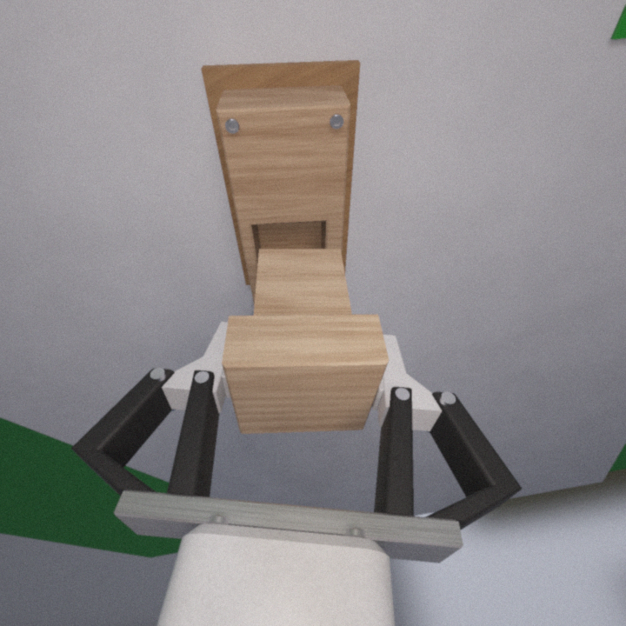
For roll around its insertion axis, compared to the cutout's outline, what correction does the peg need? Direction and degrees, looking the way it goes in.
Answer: Counterclockwise 3°
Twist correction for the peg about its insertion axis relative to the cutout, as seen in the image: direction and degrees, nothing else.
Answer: counterclockwise 3°
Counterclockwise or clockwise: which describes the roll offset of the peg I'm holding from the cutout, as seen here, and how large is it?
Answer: Clockwise, 3°.
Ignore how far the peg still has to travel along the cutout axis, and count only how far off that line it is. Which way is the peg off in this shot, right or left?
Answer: It's off to the right.
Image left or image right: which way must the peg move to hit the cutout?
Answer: Image left
